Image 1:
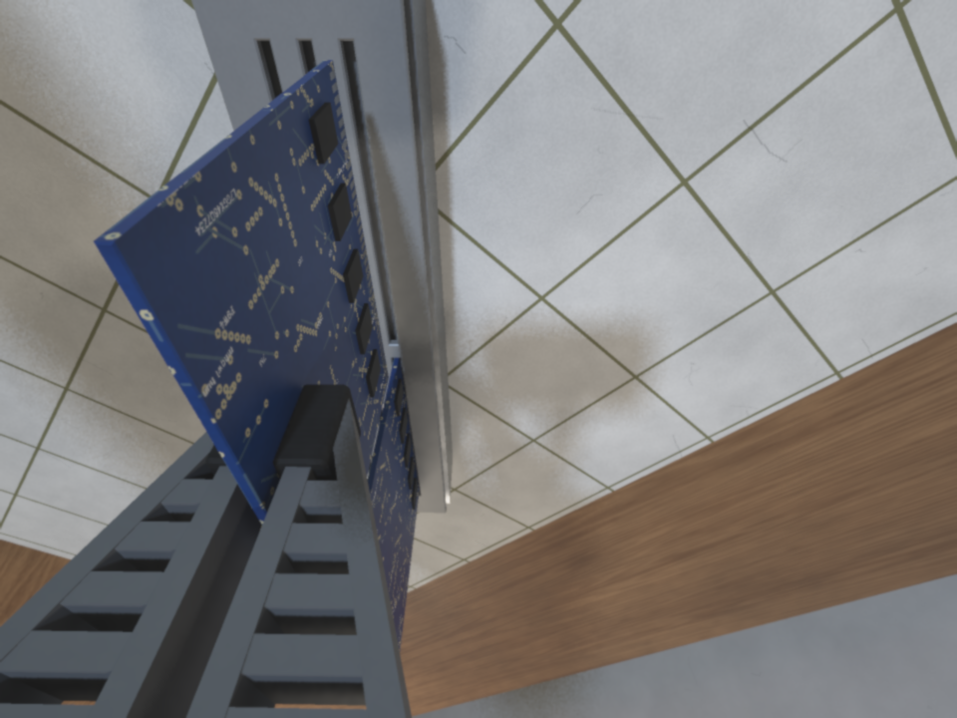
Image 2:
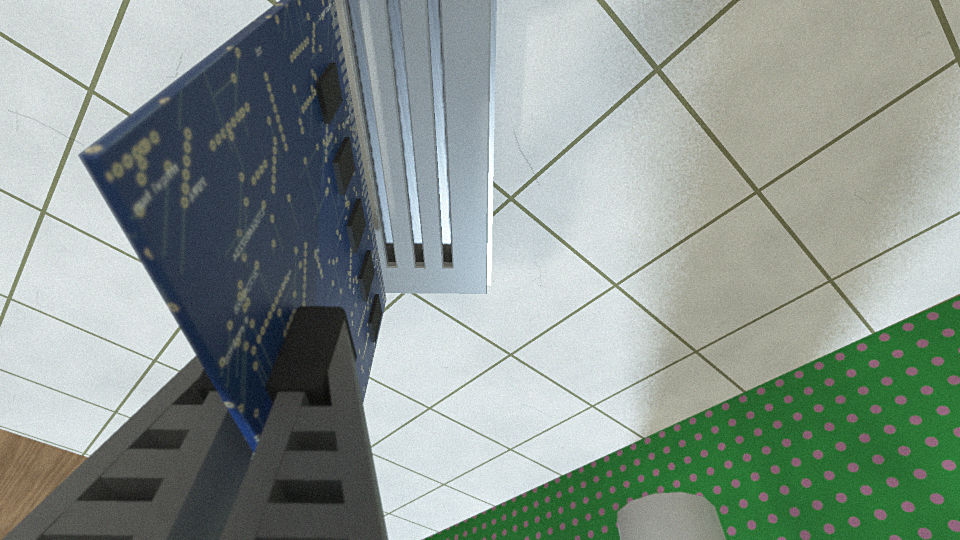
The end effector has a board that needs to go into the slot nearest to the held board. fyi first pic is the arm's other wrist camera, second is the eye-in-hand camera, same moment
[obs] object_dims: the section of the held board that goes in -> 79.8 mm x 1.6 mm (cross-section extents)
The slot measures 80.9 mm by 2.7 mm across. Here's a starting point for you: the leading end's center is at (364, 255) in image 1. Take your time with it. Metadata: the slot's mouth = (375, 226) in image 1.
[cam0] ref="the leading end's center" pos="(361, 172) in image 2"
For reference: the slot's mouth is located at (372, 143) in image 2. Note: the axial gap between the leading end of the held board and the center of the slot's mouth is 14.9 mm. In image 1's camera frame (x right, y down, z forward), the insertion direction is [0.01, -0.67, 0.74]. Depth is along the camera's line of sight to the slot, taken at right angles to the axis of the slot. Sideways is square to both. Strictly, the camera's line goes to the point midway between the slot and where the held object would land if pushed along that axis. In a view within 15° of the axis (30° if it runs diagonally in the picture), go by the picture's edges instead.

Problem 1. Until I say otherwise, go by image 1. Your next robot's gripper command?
It's lined up and straight, so slide it straight in.

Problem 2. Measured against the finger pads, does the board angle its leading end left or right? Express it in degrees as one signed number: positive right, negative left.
0
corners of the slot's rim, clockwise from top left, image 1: (340, 45), (353, 45), (397, 343), (389, 342)
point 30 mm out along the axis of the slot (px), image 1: (350, 290)
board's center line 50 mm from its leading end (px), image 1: (304, 414)
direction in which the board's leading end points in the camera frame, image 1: [0.01, -0.67, 0.74]
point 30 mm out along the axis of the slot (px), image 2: (347, 210)
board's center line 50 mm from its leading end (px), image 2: (298, 337)
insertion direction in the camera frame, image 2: [0.01, -0.66, 0.75]
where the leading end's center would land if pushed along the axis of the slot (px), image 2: (372, 143)
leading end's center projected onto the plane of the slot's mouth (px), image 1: (375, 226)
